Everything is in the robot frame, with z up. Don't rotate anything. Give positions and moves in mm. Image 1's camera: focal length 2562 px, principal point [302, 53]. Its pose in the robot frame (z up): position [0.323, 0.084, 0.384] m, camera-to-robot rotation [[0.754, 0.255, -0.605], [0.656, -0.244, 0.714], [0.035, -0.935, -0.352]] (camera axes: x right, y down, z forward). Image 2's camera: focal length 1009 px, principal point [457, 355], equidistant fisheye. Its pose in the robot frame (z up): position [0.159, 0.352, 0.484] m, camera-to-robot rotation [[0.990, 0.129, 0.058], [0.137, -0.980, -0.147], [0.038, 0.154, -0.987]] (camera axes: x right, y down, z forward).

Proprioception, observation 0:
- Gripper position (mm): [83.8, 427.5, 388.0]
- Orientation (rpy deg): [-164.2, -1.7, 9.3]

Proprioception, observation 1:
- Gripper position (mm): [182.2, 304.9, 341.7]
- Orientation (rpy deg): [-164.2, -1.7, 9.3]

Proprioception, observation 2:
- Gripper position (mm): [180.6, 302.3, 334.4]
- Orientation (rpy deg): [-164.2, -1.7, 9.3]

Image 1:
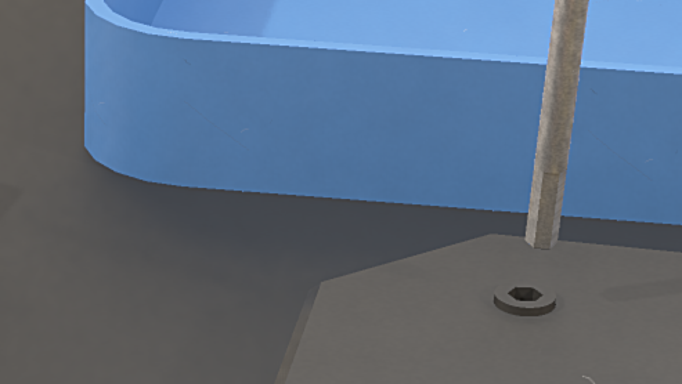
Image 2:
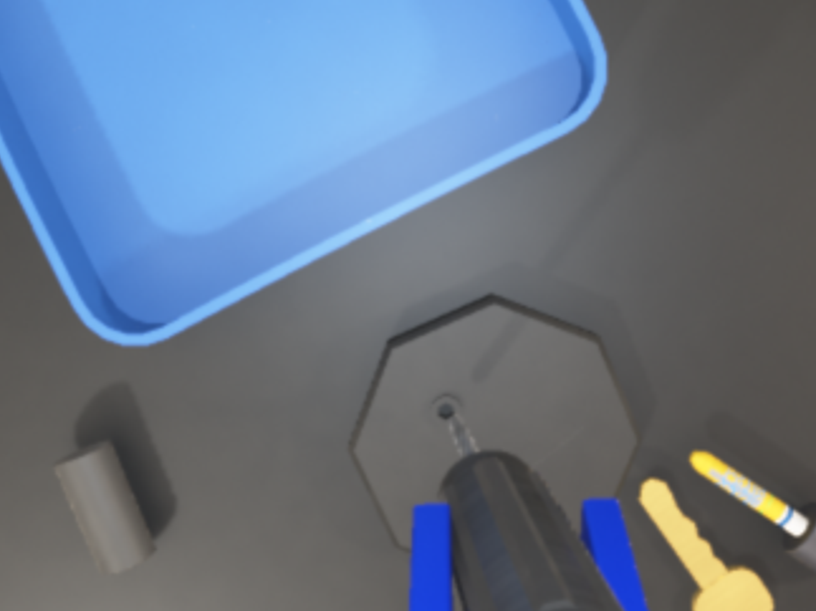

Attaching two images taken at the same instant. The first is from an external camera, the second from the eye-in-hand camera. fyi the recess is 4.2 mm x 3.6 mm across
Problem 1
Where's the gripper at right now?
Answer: [180.6, 302.3, 334.4]

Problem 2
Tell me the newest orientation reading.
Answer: [-164.2, -1.7, 9.3]
